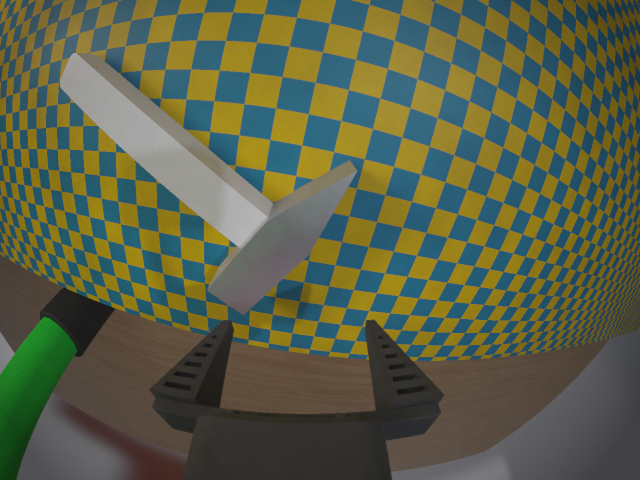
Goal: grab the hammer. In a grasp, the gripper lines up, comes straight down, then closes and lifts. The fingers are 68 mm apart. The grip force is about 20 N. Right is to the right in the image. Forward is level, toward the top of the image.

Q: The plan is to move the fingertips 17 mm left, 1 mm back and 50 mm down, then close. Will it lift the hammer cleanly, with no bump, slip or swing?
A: No.

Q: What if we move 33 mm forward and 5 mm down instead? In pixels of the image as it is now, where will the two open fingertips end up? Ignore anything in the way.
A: [221, 266] and [370, 265]

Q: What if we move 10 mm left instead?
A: [215, 324] and [346, 325]

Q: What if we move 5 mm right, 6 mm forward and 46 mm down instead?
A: [256, 266] and [362, 265]

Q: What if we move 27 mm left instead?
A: [187, 321] and [311, 326]

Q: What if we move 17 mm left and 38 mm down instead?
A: [221, 281] and [327, 281]

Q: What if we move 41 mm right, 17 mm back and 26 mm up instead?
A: [312, 389] and [445, 376]

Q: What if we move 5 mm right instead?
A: [241, 325] and [374, 324]

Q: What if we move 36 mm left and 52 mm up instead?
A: [135, 399] and [287, 424]
